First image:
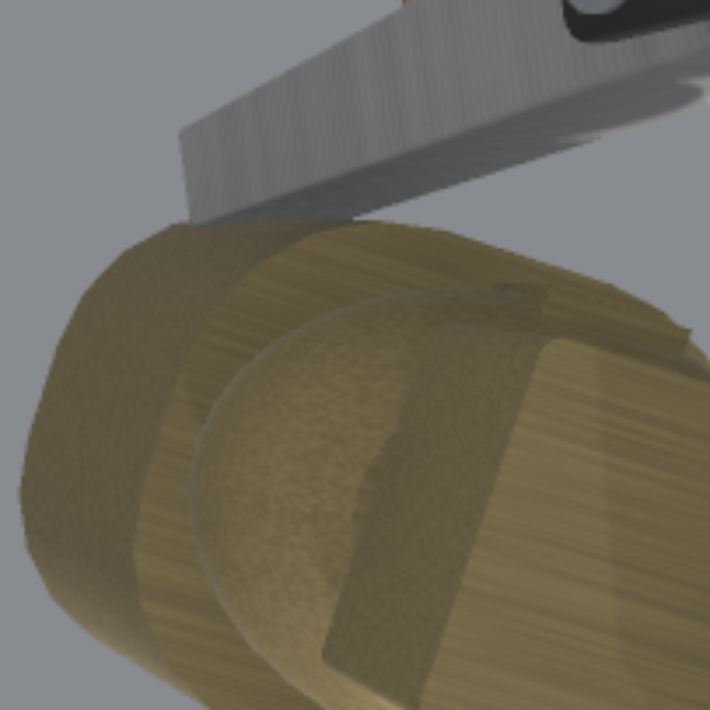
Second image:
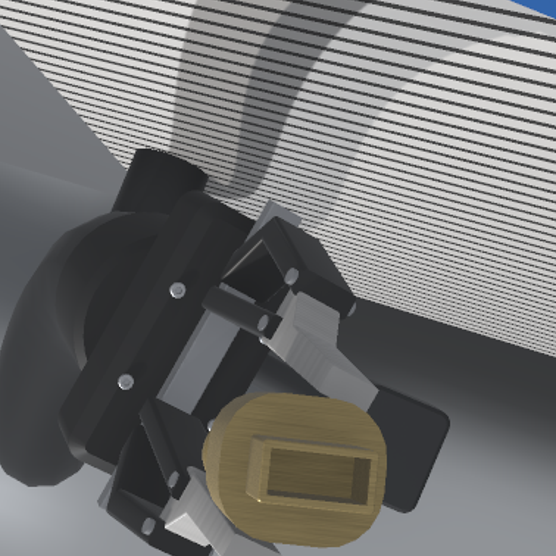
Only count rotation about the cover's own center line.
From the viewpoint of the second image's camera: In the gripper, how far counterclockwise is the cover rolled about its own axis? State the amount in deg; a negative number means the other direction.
22
